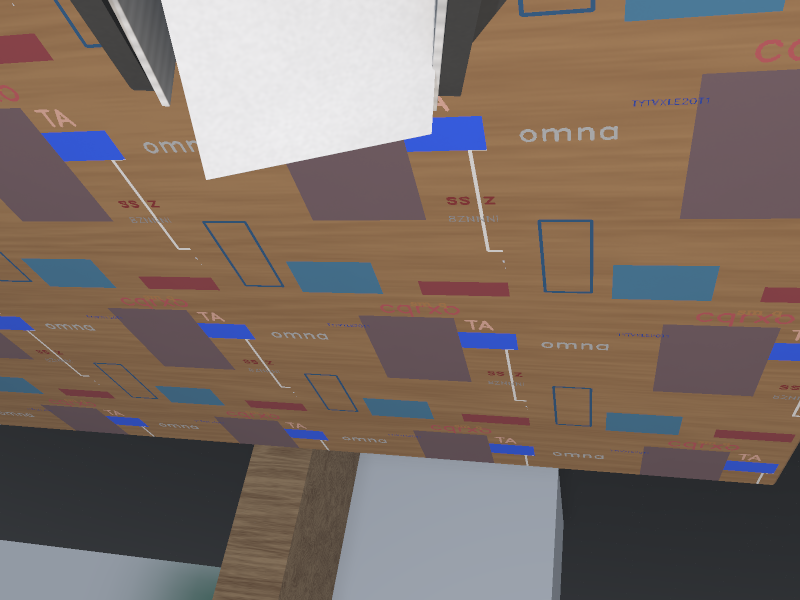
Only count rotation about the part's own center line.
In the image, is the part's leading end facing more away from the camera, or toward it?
Away
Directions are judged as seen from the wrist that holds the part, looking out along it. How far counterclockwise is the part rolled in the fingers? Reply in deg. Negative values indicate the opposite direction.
+19
